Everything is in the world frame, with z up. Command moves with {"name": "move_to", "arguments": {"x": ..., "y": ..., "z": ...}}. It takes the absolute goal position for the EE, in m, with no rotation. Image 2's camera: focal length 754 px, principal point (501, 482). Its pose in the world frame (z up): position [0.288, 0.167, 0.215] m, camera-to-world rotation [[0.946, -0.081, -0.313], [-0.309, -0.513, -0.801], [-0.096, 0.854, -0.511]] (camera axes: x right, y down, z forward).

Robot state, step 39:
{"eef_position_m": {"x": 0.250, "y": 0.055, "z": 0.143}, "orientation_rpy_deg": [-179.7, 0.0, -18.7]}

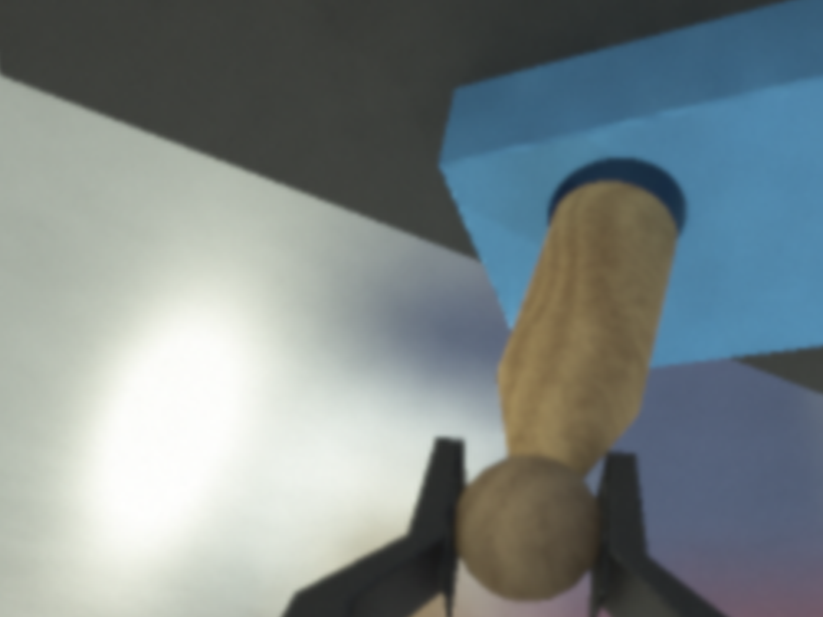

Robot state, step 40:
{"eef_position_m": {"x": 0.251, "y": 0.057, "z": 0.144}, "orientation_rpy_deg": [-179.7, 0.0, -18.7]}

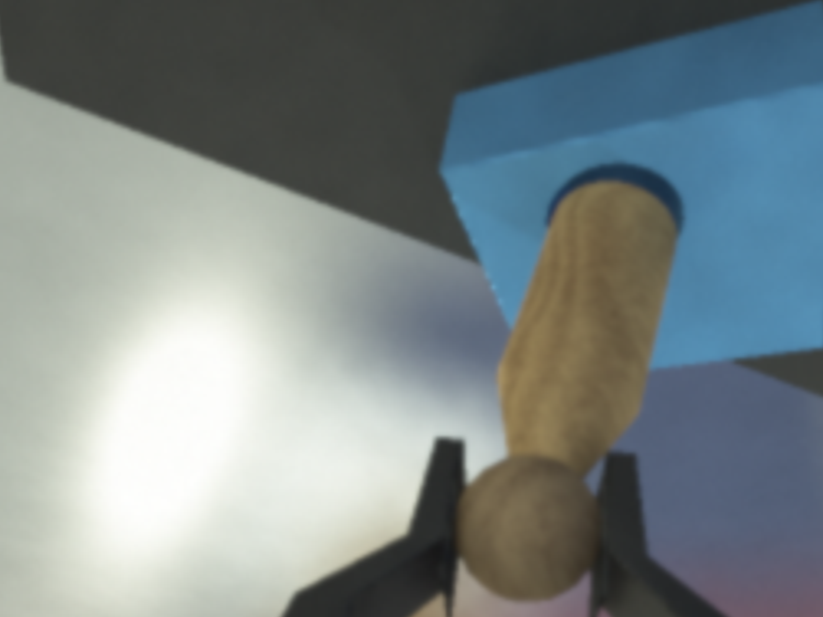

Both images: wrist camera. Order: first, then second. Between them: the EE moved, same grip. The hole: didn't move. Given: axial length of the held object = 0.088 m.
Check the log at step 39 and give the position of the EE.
{"x": 0.250, "y": 0.055, "z": 0.143}

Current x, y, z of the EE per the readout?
{"x": 0.251, "y": 0.057, "z": 0.144}

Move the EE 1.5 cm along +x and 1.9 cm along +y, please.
{"name": "move_to", "arguments": {"x": 0.266, "y": 0.076, "z": 0.144}}

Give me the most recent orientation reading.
[-179.7, 0.0, -18.7]
